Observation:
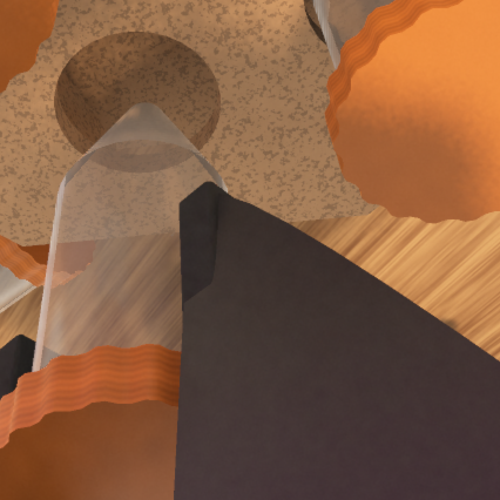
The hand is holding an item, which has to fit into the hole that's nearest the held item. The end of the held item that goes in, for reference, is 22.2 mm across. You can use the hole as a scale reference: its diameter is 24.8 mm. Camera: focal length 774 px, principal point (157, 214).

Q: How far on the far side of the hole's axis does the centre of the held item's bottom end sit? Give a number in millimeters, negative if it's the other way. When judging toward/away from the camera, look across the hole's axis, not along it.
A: 1

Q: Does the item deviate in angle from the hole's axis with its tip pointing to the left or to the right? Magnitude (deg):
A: 0.1° left

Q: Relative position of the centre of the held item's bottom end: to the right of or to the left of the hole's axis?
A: right

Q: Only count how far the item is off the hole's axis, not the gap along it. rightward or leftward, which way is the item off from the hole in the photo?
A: rightward

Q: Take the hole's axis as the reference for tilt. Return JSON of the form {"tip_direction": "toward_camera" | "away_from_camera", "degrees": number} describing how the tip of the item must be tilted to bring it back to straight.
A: {"tip_direction": "away_from_camera", "degrees": 1.5}

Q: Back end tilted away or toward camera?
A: away

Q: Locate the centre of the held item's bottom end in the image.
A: (145, 118)

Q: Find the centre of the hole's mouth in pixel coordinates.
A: (137, 107)

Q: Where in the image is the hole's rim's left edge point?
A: (54, 104)

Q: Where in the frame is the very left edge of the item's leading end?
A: (126, 117)

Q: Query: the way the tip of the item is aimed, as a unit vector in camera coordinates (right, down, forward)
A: [0.00, -0.68, 0.74]

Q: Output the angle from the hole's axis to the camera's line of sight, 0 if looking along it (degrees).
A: 33.1

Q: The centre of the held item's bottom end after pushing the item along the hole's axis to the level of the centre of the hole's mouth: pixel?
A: (145, 111)

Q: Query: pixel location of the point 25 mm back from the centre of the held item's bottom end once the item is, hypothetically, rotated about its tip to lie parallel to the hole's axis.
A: (142, 231)
